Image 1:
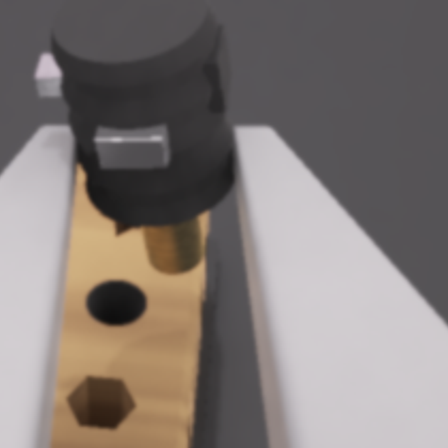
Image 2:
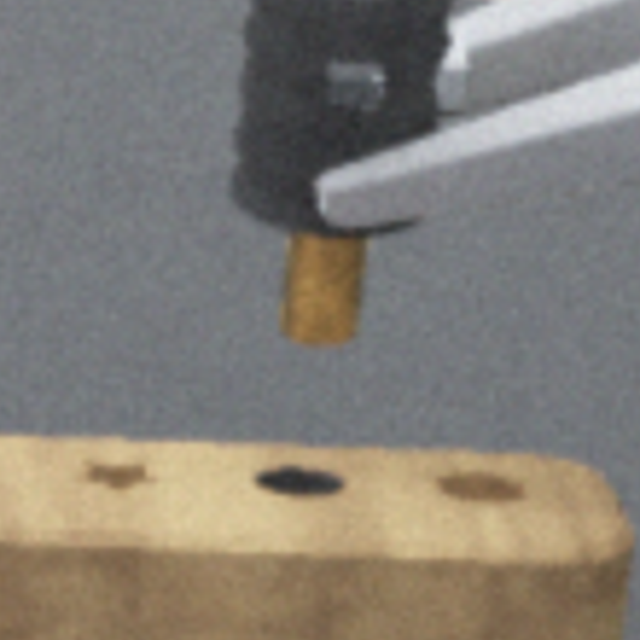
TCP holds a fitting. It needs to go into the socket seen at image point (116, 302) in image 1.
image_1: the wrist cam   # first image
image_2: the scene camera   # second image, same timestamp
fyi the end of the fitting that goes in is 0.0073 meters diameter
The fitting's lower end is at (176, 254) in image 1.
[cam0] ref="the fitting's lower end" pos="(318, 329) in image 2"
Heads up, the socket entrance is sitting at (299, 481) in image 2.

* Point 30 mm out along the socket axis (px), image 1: (113, 135)
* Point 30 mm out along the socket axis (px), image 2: (330, 161)
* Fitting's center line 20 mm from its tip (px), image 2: (338, 129)
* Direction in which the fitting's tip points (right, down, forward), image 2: [0.02, 0.83, 0.56]
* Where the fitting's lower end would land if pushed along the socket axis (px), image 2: (307, 453)
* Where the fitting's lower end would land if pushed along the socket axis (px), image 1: (174, 316)
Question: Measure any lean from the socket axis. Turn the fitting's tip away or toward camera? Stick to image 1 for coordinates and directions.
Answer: away
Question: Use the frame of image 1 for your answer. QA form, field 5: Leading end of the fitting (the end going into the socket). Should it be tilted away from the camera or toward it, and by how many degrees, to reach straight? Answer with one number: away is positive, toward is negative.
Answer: 2°
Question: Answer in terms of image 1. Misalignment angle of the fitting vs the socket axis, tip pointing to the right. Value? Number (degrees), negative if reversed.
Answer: 9
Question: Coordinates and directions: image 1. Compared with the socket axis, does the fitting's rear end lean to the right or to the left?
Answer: Left
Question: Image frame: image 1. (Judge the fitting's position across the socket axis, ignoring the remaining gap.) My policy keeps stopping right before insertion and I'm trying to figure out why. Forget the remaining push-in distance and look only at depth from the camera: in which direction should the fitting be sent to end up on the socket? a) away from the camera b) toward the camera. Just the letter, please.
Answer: a
